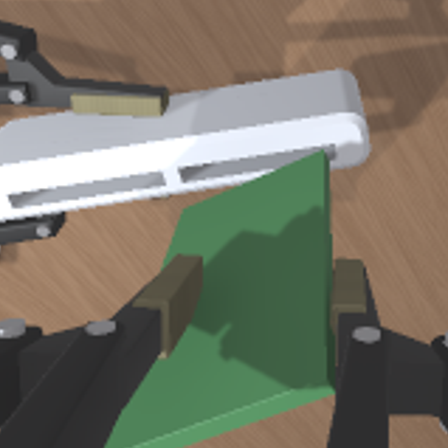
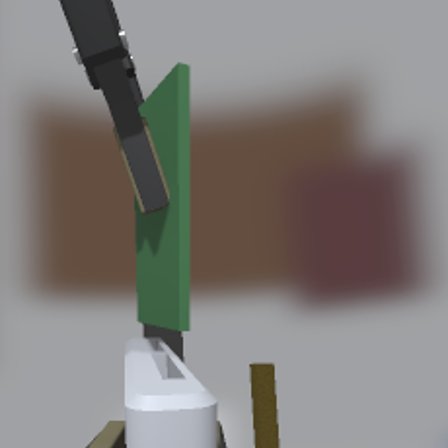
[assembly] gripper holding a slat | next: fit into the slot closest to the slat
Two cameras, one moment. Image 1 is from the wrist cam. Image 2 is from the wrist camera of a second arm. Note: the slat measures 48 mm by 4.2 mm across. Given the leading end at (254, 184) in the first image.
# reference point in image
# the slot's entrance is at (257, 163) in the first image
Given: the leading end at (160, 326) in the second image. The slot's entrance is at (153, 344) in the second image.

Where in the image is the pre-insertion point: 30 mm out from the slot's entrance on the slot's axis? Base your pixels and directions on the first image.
(250, 214)

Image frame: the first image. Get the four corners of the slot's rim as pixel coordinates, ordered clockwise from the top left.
(177, 167), (334, 143), (337, 159), (182, 183)

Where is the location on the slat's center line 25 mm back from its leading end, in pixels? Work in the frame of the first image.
(246, 231)

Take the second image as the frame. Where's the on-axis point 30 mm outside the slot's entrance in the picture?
(151, 270)

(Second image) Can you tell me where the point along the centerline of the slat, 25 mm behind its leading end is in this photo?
(159, 263)

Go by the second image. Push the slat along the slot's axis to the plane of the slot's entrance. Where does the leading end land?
(161, 344)

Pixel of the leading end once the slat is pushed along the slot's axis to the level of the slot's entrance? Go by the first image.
(256, 172)

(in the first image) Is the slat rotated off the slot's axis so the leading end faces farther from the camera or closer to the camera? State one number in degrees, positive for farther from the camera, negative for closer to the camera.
-1

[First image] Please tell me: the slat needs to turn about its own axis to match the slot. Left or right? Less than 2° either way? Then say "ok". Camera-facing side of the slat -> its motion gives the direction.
right

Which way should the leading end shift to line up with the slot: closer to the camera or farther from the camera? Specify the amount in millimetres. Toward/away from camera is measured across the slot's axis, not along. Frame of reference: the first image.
3.3 mm closer

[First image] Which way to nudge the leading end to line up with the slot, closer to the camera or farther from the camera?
closer

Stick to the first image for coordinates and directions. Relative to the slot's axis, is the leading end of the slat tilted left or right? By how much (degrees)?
1° right

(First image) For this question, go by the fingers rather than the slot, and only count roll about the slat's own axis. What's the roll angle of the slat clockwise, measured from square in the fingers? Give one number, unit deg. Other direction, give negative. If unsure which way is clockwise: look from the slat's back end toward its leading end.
-26

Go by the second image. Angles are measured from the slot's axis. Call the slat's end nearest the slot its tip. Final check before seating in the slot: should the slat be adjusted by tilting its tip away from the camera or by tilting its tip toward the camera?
It should be adjusted by tilting its tip 2° toward the camera.

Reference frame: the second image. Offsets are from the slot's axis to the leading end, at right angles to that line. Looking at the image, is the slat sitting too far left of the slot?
No

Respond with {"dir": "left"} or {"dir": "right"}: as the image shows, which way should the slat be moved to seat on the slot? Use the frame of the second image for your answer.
{"dir": "left"}
